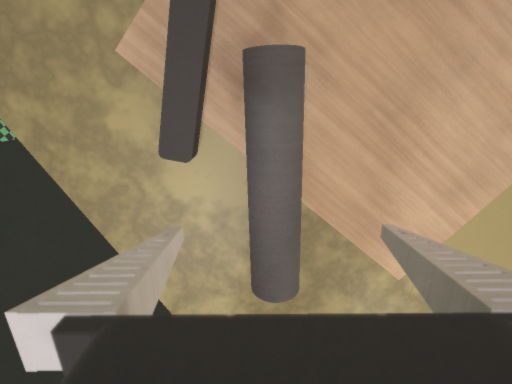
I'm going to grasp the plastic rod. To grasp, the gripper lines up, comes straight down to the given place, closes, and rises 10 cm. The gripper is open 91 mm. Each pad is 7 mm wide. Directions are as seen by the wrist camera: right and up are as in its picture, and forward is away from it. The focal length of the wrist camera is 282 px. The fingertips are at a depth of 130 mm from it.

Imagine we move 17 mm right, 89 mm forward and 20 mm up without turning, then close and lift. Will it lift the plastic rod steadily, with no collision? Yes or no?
Yes

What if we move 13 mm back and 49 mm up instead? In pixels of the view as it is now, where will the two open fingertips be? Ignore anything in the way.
[175, 119] and [395, 115]

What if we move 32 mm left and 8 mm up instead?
[114, 216] and [312, 213]
